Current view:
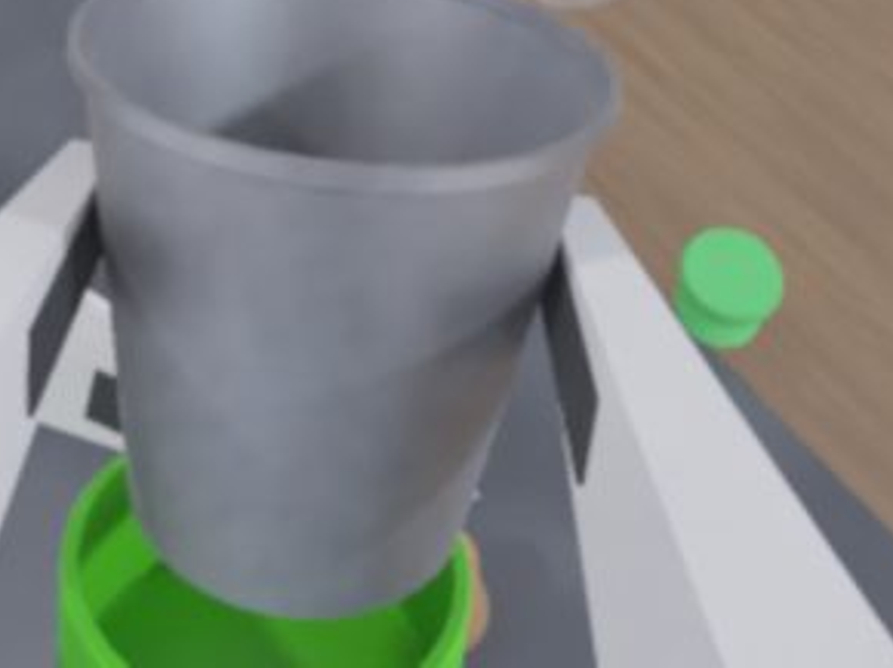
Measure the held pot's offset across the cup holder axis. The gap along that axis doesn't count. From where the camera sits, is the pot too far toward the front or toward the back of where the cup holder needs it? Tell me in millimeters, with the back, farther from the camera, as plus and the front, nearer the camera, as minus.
-1.9 mm
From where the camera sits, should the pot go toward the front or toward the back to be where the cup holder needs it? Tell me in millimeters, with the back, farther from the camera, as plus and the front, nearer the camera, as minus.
+1.9 mm
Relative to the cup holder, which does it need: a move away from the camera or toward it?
away
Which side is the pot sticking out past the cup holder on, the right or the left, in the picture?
right
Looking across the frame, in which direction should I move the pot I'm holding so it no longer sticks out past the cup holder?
To the left.
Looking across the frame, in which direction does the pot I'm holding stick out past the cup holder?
To the right.
